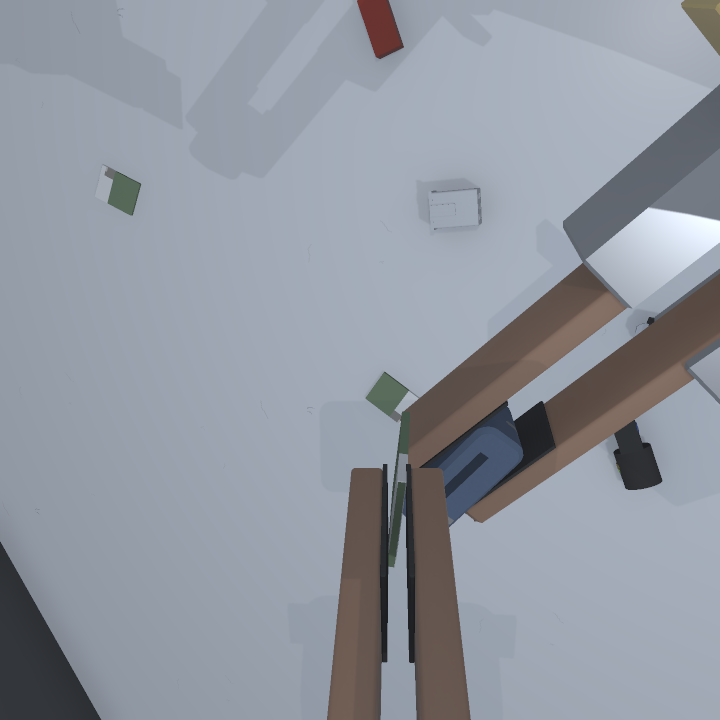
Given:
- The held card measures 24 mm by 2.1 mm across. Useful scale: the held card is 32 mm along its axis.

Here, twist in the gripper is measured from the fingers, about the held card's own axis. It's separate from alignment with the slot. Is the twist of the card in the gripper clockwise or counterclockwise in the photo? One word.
clockwise

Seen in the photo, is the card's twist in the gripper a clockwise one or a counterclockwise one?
It's a clockwise twist.

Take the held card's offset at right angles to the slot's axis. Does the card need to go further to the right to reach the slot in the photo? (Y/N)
Y

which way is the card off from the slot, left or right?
left

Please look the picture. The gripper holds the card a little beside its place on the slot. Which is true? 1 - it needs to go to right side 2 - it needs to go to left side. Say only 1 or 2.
1

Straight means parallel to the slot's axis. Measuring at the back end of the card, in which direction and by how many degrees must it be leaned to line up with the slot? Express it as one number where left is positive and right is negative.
-2°

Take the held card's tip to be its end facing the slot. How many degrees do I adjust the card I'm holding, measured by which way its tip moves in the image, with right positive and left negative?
-2°

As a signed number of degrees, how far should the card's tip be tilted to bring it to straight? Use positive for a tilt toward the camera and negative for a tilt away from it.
+2°

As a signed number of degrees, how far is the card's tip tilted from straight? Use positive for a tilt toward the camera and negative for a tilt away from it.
-2°

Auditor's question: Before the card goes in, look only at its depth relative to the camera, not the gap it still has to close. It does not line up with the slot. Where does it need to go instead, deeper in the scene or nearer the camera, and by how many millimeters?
Deeper in the scene, 12.6 mm

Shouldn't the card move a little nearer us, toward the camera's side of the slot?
No

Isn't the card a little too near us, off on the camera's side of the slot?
Yes

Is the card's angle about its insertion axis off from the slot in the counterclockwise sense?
Yes.

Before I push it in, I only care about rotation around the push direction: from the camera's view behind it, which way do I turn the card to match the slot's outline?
Clockwise

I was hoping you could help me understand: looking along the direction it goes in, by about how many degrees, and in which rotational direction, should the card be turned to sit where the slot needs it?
33° clockwise
